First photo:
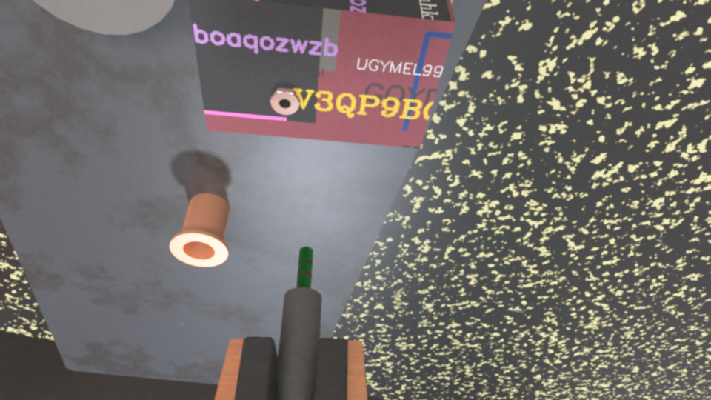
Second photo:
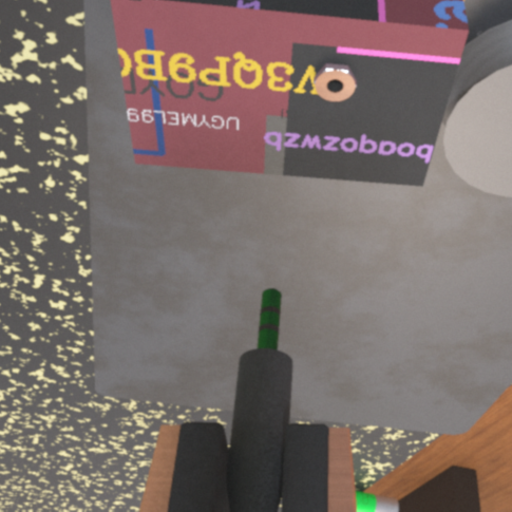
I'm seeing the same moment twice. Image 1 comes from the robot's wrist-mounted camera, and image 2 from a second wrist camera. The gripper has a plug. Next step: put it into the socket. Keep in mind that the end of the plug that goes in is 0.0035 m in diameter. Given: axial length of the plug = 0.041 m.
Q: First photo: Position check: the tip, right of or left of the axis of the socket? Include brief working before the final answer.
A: Tip at [306, 249], socket at [284, 103]
Gap along the axis ≈ 57.8 mm
Pushed straight in, it lands at [317, 106]
Its miss has a component of 33.1 px right
Scale that way ≈ 3.08 px/mm
Offset = 33.1 / 3.08 = 10.7 mm
Answer: right
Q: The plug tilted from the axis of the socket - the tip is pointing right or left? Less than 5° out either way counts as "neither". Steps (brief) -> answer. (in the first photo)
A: Tip at [306, 249]
30 mm back along its center line: [298, 361]
If it were straight, that would be at [297, 361]
The difference has a component of 1.0 px right
At about 4.62 px/mm, that's 1.0 / 4.62 = 0.2 mm
Its back end leans asin(0.2 / 30) = 0° that way
Answer: neither
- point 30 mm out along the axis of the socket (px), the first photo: [275, 168]
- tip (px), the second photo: [272, 291]
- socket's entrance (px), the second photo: [335, 85]
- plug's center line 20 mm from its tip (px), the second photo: [263, 395]
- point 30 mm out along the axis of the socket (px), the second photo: [333, 181]
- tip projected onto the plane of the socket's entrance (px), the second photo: [287, 81]
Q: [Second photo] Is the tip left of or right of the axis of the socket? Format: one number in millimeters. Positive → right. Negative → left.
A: -10.8
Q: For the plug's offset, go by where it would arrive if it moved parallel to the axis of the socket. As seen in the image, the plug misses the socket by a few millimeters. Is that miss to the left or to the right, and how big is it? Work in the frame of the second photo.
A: To the left, 10.8 mm
